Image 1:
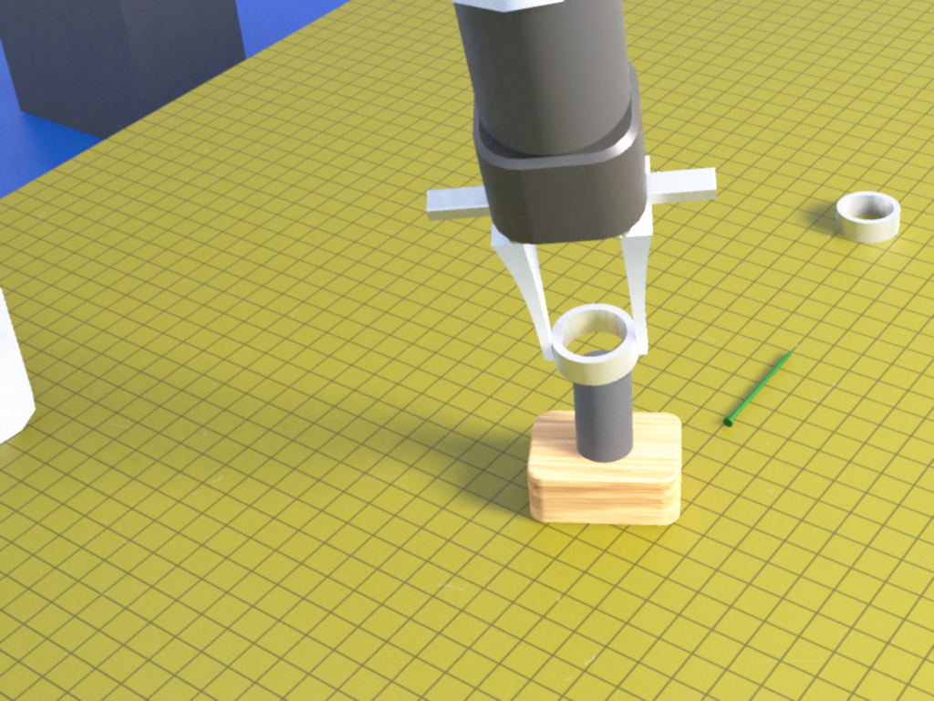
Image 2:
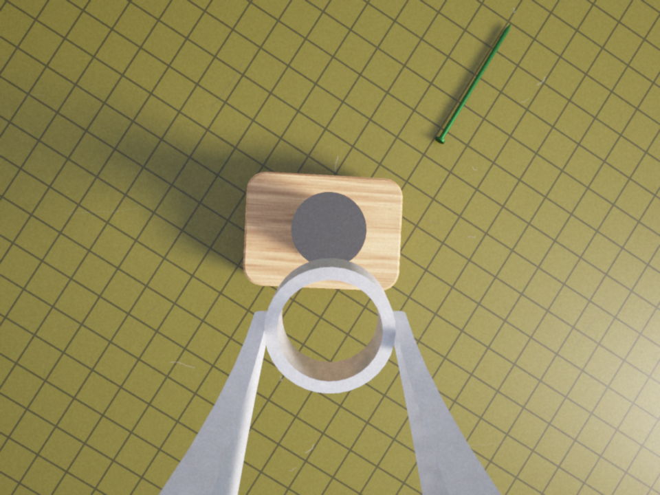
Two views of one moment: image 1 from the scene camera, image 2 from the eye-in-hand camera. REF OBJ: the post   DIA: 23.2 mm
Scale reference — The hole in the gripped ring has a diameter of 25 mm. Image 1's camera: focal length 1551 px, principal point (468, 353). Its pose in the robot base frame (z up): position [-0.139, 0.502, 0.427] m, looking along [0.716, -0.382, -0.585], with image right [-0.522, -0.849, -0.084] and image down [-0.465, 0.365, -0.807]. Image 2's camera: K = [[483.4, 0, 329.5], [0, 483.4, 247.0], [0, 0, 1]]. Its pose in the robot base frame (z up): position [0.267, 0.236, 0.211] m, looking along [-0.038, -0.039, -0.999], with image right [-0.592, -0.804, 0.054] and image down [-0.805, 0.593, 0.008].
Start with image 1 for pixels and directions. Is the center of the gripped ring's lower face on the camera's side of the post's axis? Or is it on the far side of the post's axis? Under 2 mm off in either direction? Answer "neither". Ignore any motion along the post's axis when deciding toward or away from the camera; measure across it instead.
Camera's side

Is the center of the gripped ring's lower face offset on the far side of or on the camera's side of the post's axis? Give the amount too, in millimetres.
23.2 mm to the camera's side

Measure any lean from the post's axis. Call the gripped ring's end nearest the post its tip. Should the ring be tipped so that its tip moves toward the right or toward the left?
Its tip should move toward the left.

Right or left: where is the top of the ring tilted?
left

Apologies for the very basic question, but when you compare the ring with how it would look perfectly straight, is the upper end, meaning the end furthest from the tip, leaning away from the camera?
No
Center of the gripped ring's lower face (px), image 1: (596, 355)
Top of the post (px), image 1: (601, 367)
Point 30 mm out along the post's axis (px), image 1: (599, 304)
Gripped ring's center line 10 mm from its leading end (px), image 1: (593, 336)
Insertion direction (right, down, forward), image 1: [0.08, 0.81, 0.58]
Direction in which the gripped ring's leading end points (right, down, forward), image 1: [0.15, 0.71, 0.69]
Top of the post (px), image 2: (329, 229)
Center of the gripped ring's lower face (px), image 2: (329, 316)
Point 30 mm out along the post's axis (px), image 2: (335, 226)
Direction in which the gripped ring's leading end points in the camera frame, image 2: [0.00, -0.16, 0.99]
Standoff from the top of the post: 22.8 mm
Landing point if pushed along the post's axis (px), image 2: (325, 305)
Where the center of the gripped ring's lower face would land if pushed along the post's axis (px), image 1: (598, 404)

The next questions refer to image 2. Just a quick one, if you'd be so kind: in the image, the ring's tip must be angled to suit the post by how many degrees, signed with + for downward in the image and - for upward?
+9°
